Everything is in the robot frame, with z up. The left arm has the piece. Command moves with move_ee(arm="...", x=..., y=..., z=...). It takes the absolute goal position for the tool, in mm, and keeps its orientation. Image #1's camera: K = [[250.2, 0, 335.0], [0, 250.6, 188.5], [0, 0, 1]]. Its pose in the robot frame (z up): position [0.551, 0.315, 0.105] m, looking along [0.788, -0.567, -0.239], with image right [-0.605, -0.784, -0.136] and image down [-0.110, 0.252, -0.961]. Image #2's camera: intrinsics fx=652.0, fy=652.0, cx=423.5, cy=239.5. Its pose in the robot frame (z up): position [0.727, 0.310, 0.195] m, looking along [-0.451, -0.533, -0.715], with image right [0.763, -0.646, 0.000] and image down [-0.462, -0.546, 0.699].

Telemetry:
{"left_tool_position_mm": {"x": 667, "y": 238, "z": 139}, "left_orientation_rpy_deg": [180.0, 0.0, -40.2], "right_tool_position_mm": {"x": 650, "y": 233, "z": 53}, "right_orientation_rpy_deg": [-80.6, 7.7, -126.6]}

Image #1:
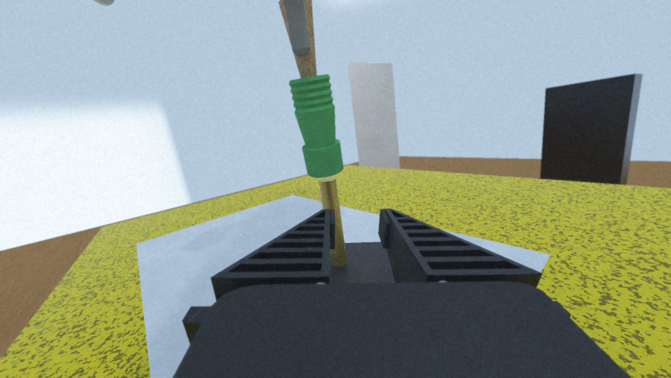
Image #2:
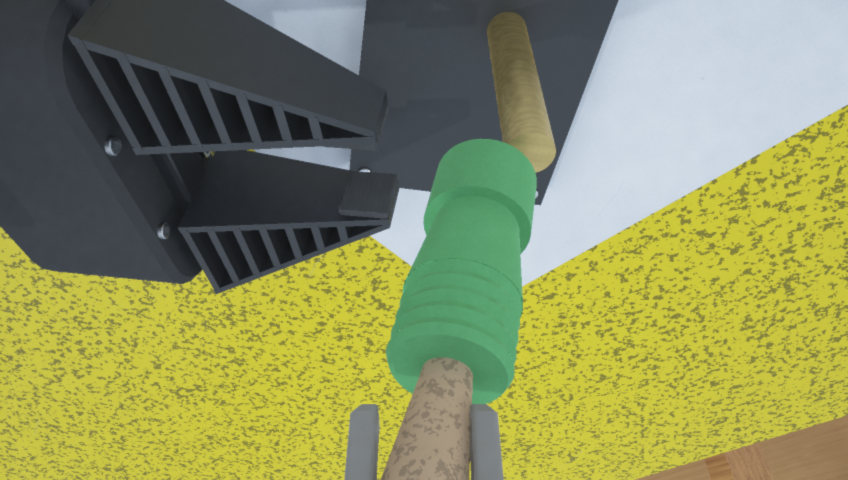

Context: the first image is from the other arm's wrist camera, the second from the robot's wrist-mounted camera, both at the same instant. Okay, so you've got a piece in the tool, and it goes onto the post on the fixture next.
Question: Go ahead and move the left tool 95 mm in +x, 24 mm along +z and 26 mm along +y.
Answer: move_ee(arm="left", x=762, y=264, z=163)
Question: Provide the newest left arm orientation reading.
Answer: [180.0, 0.0, -40.2]
